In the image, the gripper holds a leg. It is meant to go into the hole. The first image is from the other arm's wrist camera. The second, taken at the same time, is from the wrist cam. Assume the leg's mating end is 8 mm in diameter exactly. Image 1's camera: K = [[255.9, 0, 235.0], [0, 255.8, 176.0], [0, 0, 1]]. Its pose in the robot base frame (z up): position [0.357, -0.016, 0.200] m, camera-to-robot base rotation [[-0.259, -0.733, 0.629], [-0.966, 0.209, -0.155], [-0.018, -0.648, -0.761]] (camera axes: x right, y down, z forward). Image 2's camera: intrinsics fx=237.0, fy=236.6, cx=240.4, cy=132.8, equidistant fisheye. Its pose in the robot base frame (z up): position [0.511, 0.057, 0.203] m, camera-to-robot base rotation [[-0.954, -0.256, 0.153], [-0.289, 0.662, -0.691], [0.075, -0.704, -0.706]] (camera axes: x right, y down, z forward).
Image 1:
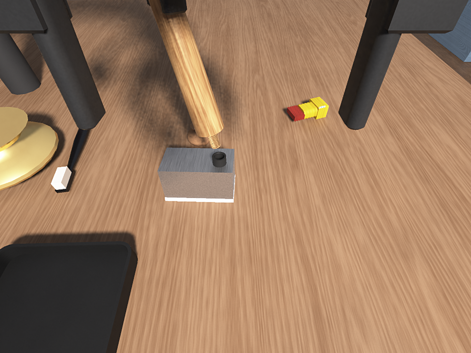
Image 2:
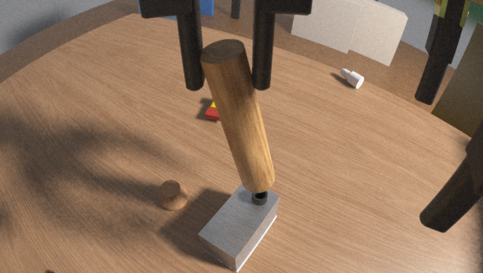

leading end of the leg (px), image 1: (216, 146)
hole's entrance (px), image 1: (219, 156)
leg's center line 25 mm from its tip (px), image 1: (206, 119)
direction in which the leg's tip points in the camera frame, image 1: [0.24, 0.75, 0.61]
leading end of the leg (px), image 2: (261, 187)
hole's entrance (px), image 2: (259, 193)
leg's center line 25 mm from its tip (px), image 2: (256, 171)
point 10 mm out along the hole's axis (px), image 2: (260, 186)
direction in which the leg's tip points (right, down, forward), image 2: [0.19, 0.62, 0.76]
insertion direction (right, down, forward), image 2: [0.01, 0.75, 0.66]
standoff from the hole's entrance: 11 mm
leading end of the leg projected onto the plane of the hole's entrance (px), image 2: (260, 196)
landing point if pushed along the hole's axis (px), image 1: (216, 157)
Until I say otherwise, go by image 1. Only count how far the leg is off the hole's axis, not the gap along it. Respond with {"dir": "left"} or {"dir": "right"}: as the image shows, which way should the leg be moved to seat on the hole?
{"dir": "right"}
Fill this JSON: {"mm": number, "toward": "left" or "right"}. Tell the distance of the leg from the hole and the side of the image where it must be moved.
{"mm": 2, "toward": "right"}
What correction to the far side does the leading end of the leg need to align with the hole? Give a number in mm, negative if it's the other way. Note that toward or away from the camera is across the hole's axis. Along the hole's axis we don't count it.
1
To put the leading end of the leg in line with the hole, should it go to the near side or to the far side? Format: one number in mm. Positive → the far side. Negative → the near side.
1
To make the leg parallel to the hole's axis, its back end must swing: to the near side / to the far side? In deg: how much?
5° to the near side
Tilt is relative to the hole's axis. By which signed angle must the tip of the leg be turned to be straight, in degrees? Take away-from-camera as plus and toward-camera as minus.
+5°
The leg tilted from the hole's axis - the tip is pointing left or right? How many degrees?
13° right
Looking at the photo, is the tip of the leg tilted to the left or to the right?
To the right.
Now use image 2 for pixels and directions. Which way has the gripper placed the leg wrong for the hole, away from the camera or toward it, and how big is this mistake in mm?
Toward the camera, 2 mm.
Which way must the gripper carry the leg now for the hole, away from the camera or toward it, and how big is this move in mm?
Away from the camera, 2 mm.
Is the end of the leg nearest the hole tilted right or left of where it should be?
right
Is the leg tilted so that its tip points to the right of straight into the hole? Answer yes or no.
yes
